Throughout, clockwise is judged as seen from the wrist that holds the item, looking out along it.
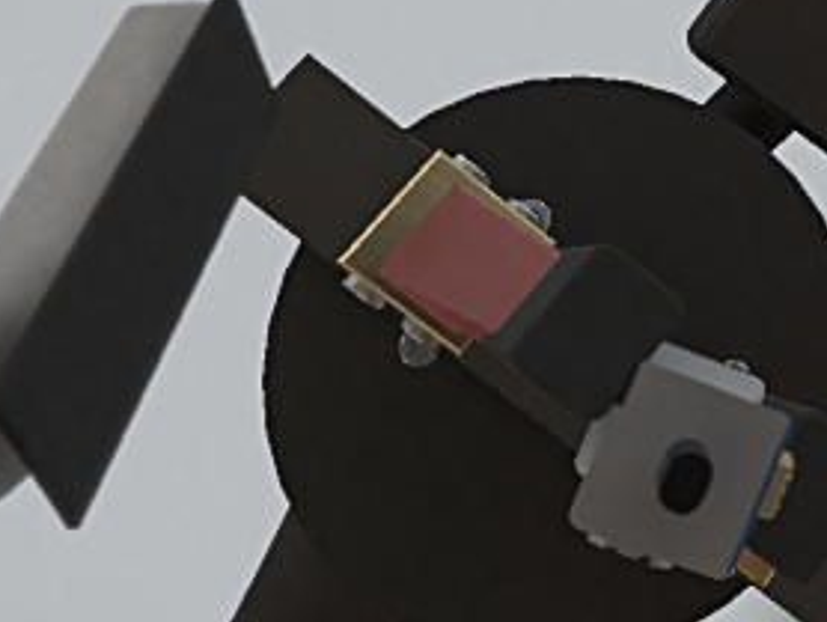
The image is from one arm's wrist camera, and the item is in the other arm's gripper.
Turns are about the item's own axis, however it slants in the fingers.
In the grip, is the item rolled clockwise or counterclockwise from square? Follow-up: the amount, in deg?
17 degrees clockwise

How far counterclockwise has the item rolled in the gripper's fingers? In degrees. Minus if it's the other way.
-17
